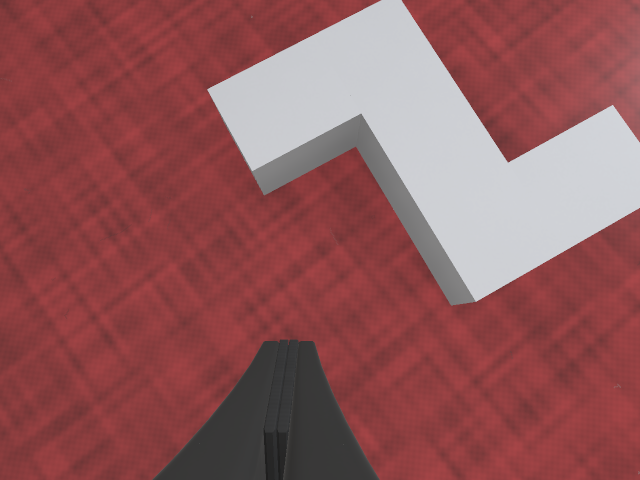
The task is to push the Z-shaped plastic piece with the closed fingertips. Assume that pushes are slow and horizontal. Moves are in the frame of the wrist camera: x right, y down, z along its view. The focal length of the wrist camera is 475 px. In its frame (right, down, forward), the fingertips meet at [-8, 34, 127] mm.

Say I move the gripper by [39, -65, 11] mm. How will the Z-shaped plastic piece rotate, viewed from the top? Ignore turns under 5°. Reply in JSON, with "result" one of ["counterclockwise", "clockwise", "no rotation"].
{"result": "no rotation"}

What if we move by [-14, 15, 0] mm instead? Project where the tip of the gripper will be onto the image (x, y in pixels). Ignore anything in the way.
[238, 423]
